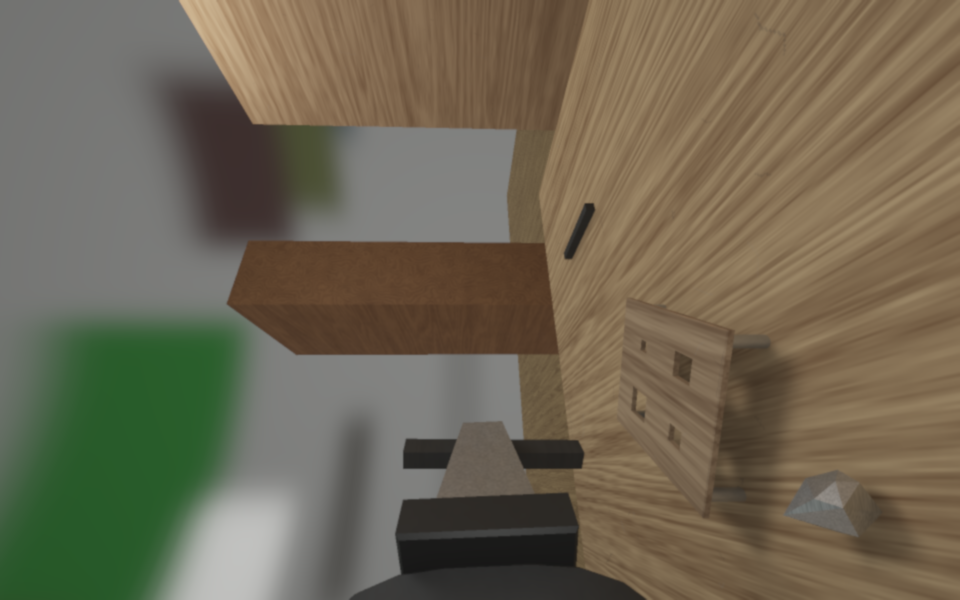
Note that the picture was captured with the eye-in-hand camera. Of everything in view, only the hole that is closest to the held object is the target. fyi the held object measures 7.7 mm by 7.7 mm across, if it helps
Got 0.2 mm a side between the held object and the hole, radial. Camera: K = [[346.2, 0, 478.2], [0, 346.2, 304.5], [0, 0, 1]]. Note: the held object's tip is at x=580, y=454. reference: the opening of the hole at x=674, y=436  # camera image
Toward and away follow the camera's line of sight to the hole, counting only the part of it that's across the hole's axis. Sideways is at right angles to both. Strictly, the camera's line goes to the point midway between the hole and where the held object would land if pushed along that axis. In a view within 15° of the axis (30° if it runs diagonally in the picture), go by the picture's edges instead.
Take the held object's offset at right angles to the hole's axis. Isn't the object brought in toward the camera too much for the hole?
Yes
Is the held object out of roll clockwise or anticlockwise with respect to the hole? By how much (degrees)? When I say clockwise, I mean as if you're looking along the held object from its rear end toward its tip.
8 degrees clockwise
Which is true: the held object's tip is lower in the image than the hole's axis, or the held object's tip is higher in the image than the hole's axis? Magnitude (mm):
6 mm lower
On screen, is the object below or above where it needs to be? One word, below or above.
below
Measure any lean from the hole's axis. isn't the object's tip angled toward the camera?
no
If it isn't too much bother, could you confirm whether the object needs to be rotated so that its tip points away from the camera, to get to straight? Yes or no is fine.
No
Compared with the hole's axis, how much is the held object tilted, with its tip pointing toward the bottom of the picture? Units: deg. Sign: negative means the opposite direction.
1
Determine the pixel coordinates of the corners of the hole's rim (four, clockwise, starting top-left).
x=669, y=423, x=681, y=433, x=678, y=451, x=667, y=440
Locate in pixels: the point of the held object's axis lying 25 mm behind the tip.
x=518, y=453
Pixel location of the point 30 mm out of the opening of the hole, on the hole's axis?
x=604, y=437
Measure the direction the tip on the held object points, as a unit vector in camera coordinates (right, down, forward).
[1.00, 0.03, 0.06]
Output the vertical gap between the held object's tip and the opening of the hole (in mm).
42
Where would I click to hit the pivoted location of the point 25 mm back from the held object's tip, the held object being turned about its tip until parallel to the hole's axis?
x=518, y=455
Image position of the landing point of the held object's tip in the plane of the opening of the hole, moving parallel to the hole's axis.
x=681, y=452
